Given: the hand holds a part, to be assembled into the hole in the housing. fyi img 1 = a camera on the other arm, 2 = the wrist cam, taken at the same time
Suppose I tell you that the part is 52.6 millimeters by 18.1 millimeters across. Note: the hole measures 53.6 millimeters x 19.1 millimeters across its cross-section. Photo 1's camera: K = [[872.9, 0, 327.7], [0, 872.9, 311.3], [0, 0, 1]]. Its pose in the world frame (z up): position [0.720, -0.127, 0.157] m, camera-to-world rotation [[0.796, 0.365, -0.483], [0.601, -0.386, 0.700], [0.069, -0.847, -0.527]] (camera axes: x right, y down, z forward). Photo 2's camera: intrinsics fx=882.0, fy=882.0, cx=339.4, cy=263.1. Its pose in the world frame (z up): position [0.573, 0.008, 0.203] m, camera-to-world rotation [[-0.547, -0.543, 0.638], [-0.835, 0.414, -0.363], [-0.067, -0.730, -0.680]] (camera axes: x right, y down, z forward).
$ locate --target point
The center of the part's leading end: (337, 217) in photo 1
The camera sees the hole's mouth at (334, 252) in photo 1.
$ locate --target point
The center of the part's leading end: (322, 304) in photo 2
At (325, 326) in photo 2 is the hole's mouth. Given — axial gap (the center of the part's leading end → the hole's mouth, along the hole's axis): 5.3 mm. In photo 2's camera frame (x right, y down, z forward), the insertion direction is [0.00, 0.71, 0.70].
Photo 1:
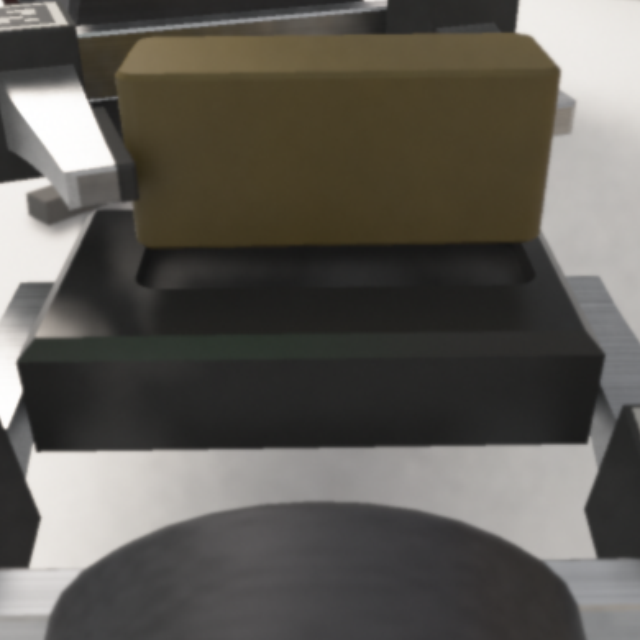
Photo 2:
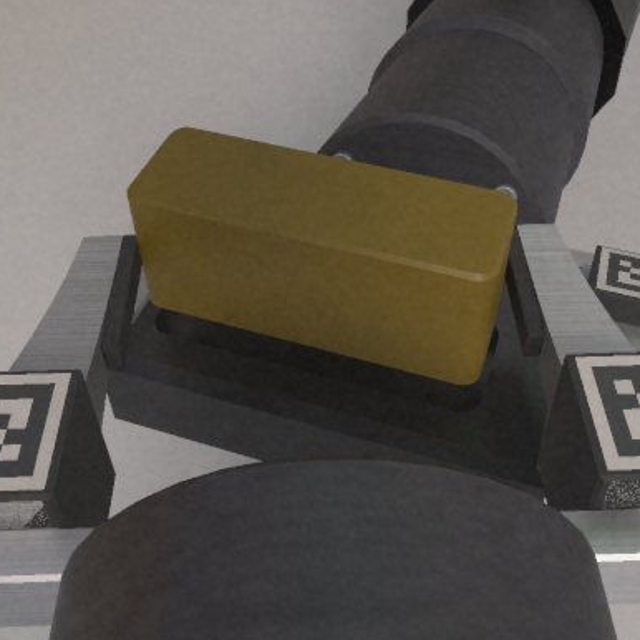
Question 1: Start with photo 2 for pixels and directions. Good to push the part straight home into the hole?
Yes. It's lined up and straight, so guide it straight in.
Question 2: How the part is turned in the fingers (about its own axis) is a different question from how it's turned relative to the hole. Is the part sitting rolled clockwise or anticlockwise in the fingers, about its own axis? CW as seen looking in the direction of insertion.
Clockwise
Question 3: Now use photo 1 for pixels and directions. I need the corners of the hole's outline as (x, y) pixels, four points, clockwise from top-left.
(152, 224), (511, 221), (540, 284), (131, 289)
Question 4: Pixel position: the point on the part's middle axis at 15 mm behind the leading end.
(337, 111)
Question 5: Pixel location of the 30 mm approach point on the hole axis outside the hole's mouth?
(335, 34)
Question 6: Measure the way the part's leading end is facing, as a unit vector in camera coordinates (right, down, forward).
[0.01, 0.85, 0.52]
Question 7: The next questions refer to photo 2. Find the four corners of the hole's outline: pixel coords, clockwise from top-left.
(198, 251), (502, 323), (477, 416), (147, 329)
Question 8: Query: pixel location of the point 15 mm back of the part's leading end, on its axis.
(321, 234)
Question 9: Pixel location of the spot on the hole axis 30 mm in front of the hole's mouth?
(322, 180)
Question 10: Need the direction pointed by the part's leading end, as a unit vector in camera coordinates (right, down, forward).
[0.00, 0.71, 0.71]
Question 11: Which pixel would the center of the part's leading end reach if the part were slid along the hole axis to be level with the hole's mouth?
(323, 327)
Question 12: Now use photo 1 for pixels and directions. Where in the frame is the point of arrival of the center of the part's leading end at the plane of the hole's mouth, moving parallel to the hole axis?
(337, 252)
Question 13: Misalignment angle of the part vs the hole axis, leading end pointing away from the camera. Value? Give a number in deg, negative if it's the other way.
0
